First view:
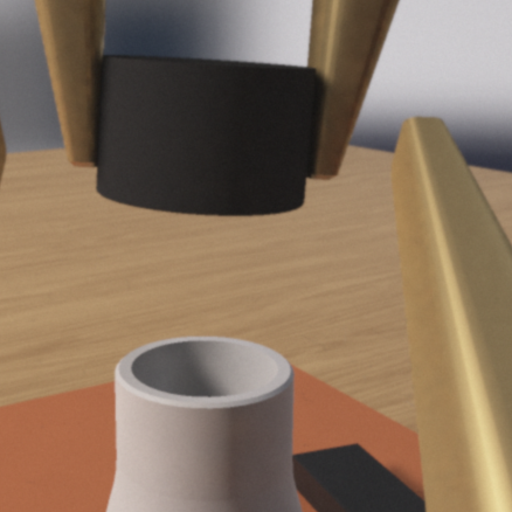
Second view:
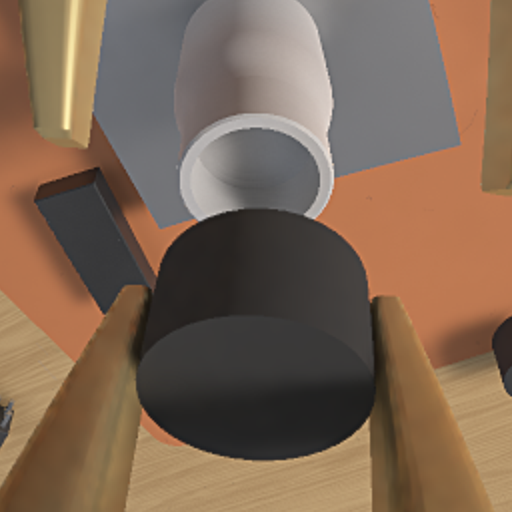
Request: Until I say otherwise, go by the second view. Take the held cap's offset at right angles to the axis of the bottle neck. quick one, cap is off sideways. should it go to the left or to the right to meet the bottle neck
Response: to the left
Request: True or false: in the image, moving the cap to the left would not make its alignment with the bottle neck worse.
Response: True
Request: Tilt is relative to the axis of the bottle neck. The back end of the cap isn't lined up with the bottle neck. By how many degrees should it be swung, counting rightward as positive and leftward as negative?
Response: +4°
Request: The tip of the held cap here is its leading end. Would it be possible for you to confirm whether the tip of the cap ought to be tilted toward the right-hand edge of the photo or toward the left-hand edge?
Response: It ought to be tilted toward the left-hand edge.
